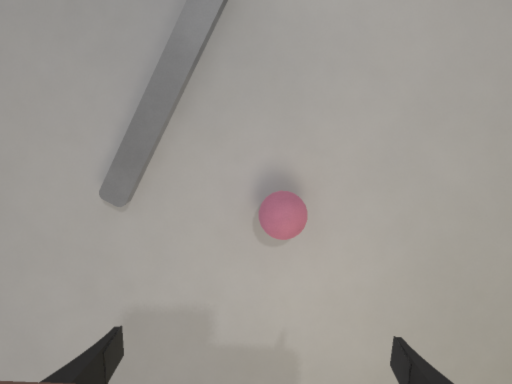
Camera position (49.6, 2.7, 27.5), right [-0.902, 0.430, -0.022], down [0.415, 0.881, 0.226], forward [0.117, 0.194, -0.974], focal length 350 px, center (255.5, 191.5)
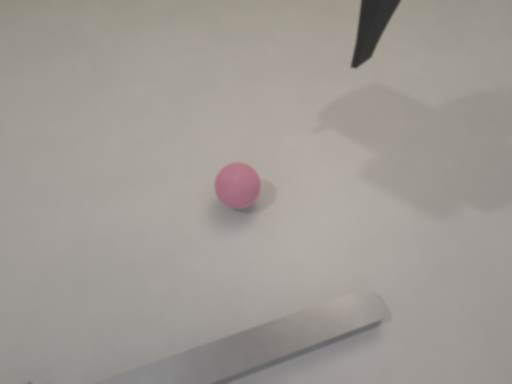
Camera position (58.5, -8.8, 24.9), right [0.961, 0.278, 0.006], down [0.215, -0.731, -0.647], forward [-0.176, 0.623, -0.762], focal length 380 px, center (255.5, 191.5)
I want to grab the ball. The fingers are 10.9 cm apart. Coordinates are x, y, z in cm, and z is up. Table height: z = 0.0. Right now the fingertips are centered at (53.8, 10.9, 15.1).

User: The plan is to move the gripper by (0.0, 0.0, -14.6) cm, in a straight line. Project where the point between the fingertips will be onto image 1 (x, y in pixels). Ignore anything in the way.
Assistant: (260, 228)

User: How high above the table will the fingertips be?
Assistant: 0.5 cm

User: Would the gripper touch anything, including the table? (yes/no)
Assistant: no
